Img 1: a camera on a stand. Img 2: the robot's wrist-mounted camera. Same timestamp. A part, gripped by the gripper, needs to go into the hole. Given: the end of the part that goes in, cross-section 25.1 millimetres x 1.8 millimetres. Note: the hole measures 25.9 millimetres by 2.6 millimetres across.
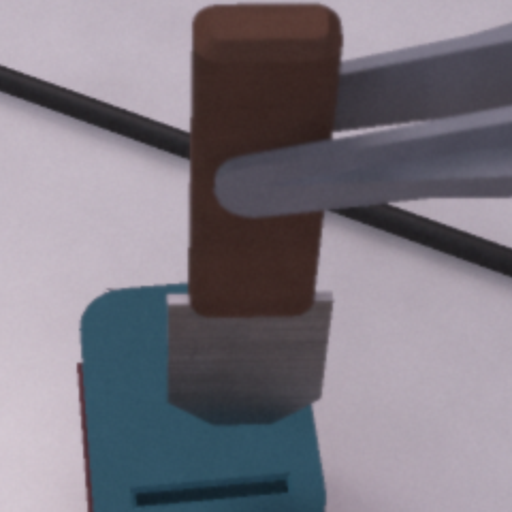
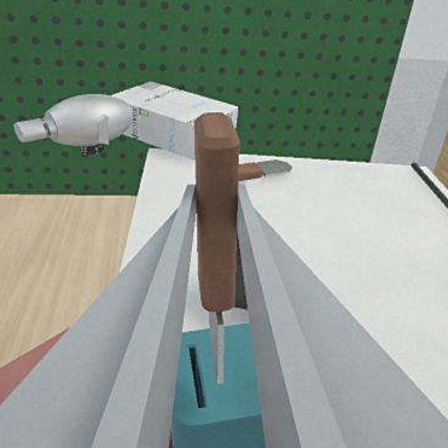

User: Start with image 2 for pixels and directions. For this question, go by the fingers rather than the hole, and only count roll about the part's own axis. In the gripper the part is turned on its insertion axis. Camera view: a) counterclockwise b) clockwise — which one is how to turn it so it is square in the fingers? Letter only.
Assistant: b

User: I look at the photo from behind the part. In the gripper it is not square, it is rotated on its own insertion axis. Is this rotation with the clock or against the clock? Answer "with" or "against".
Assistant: against

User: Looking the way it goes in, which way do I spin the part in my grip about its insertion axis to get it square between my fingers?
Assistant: Clockwise

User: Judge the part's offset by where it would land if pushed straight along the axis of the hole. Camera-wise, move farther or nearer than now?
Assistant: Farther

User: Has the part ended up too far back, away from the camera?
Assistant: No

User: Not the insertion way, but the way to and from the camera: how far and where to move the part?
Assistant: 4.8 mm farther from the camera

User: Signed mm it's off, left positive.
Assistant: -6.9 mm

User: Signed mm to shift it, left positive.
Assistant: 6.9 mm

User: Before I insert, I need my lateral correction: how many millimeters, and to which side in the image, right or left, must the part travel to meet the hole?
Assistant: 6.9 mm, left

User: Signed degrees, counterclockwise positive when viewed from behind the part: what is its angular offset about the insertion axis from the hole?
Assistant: -3.4
